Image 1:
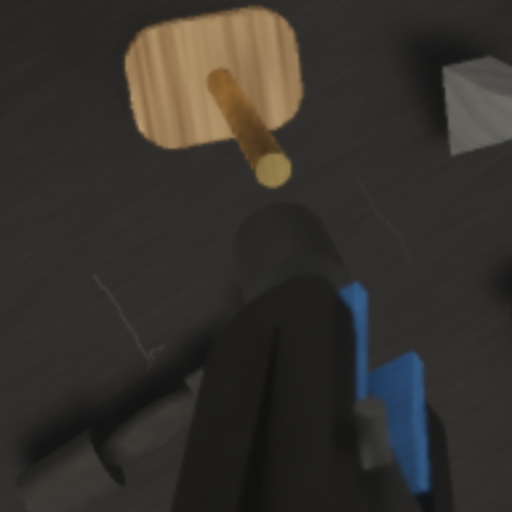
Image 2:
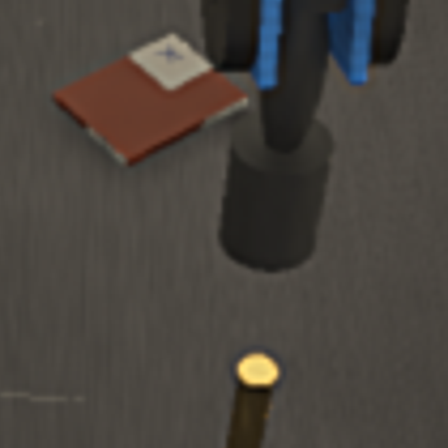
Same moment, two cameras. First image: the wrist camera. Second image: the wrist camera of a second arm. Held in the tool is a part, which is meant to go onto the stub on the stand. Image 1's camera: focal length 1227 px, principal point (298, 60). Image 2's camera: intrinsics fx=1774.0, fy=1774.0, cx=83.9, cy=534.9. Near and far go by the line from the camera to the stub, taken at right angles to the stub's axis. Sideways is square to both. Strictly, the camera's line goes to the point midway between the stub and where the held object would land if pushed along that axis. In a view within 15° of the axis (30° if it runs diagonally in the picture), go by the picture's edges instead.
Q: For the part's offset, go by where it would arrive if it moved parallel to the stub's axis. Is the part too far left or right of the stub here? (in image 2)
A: left
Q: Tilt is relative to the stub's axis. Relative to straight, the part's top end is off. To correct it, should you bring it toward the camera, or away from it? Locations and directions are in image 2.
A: toward
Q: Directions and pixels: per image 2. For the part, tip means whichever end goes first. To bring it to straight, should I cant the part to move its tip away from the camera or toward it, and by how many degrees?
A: Tip away from the camera, 2°
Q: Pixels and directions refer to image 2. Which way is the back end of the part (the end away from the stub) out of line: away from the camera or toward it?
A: Away from the camera
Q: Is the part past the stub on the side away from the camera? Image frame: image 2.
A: Yes
